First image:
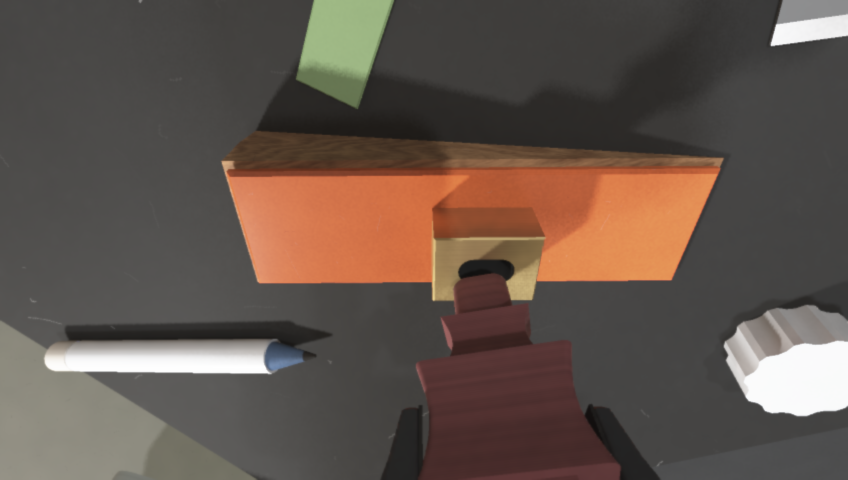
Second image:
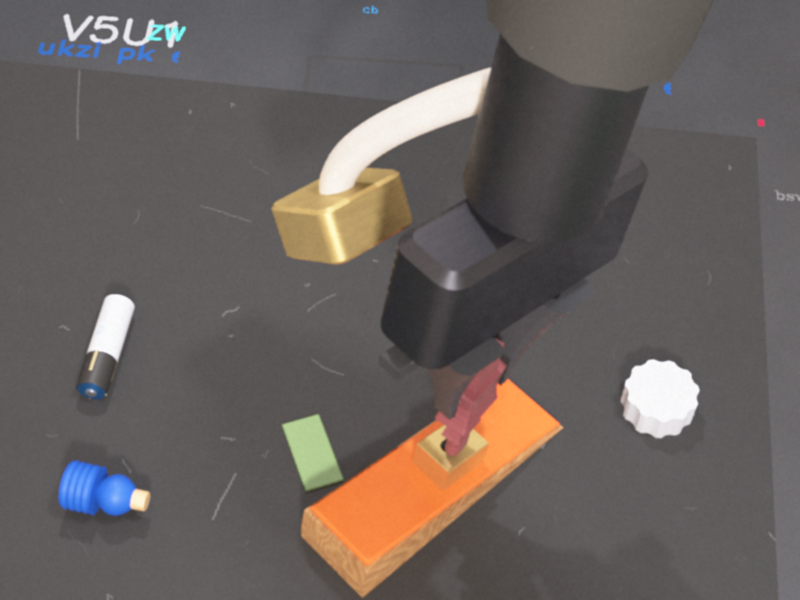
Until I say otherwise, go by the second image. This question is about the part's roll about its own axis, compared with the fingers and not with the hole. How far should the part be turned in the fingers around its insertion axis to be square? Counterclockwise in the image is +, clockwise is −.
-12°
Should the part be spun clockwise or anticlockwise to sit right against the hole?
clockwise
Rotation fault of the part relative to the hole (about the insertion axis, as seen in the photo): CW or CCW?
CCW
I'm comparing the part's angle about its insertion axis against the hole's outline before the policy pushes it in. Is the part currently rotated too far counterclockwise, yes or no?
Yes.
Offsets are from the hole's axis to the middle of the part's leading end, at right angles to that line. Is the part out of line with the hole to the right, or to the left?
right
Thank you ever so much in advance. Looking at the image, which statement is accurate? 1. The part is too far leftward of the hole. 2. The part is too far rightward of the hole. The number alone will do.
2
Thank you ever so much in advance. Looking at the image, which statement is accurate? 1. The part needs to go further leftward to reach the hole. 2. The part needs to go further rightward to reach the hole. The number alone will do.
1
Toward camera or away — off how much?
3 mm toward the camera.
